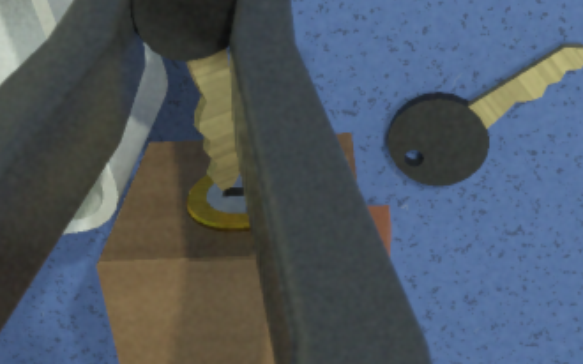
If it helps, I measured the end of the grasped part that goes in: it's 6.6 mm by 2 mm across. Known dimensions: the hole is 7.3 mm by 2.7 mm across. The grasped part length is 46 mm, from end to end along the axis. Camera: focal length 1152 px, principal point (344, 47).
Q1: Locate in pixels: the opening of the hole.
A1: (244, 191)

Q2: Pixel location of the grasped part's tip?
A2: (224, 185)

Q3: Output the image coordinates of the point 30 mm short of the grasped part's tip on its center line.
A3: (199, 25)

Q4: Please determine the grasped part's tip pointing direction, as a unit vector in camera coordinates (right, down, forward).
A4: [0.07, 0.86, 0.51]

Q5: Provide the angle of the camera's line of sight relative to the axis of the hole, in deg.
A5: 58°

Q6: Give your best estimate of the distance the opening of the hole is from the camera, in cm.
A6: 19.3 cm

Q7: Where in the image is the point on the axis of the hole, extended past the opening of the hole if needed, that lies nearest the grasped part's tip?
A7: (242, 177)

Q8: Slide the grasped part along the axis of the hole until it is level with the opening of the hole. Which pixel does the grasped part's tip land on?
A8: (227, 199)

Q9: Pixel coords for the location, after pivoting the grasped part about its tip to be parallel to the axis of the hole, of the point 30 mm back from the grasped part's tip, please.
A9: (196, 18)

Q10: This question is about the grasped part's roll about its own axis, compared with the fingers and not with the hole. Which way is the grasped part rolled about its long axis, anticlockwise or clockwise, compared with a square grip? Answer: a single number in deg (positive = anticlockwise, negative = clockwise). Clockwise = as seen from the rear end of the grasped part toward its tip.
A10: +31

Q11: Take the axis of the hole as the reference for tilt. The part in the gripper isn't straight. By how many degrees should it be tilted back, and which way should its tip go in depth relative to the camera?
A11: 5°, tip toward the camera

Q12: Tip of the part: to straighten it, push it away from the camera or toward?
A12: Toward

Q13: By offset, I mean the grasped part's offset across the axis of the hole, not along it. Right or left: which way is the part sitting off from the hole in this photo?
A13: left

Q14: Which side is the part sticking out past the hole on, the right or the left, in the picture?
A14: left

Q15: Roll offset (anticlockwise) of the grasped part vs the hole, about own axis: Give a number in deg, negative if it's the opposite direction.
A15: +35

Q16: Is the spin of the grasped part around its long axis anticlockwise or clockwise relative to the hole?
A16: anticlockwise

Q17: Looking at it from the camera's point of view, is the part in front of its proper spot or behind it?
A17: front

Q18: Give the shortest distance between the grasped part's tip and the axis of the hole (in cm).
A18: 0.3 cm
